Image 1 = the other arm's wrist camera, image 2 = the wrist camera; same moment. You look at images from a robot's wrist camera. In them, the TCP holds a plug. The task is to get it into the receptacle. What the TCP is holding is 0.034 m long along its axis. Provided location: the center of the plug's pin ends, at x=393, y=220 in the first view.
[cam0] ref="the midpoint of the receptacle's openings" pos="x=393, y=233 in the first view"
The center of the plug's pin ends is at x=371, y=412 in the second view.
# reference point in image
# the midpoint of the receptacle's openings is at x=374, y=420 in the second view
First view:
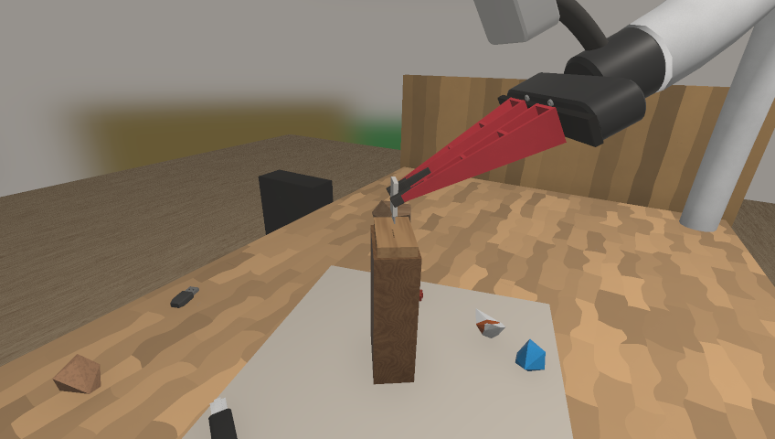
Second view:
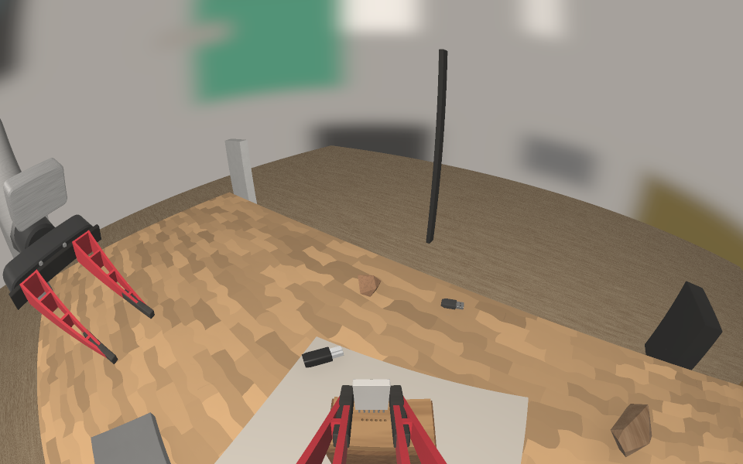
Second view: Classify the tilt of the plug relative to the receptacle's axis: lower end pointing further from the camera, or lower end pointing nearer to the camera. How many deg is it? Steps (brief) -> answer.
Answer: Lower end at x=371, y=412
30 mm back along its center line: x=371, y=386
If it were straight, that would be at x=371, y=386
The difference has a component of 0.0 px further from the camera
At about 1.88 px/mm, that's 0.0 / 1.88 = 0.0 mm
Its upper end leans asin(0.0 / 30) = 0° that way
Final answer: 0 deg
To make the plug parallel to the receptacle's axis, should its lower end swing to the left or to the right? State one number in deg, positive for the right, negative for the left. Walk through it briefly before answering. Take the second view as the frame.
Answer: Lower end at x=371, y=412
30 mm back along its center line: x=371, y=386
If it were straight, that would be at x=371, y=386
The difference has a component of 0.0 px to the right
At about 2.27 px/mm, that's 0.0 / 2.27 = 0.0 mm
Its upper end leans asin(0.0 / 30) = 0° that way
Final answer: 0
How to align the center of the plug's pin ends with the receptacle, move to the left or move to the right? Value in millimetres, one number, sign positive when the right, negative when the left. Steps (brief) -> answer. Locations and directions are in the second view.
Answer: Lower end at x=371, y=412, receptacle at x=374, y=420
Gap along the axis ≈ 11.7 mm
Pushed straight in, it lands at x=371, y=419
Its miss has a component of 2.5 px to the left
Scale that way ≈ 1.8 px/mm
Offset = 2.5 / 1.8 = 1.4 mm
Final answer: 1.4
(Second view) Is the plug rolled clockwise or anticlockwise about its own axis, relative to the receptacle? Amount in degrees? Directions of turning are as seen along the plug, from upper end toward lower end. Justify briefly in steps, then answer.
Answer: Across its lower end, its midline runs from x=358, y=411 to x=384, y=411
Matched to the receptacle, that would run from x=358, y=411 to x=384, y=412
So it's rolled about 2° anticlockwise
Final answer: 2 deg anticlockwise
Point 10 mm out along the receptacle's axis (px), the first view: x=393, y=221
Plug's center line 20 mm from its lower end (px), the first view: x=394, y=196
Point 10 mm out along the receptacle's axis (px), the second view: x=374, y=413
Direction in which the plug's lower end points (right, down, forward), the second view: [0.00, 0.87, 0.49]
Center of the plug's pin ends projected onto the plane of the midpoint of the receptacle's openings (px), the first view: x=393, y=234
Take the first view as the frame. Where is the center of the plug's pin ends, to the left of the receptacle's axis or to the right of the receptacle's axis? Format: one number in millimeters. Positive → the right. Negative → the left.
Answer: 0.1
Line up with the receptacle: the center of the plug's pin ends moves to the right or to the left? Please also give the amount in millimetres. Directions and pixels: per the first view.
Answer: 0.1 mm left
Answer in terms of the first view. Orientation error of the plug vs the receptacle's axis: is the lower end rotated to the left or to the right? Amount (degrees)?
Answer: 0 deg
